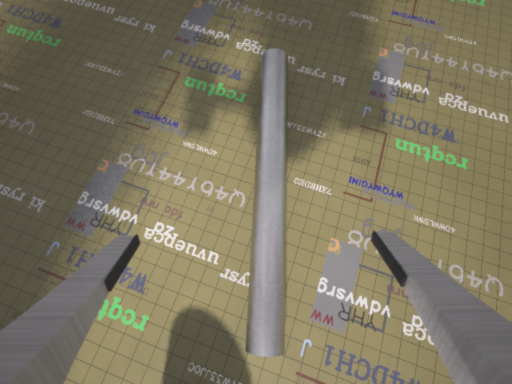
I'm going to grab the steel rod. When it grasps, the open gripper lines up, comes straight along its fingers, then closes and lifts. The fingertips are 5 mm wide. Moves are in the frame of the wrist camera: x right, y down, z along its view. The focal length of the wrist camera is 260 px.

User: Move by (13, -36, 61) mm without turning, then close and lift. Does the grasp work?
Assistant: No.
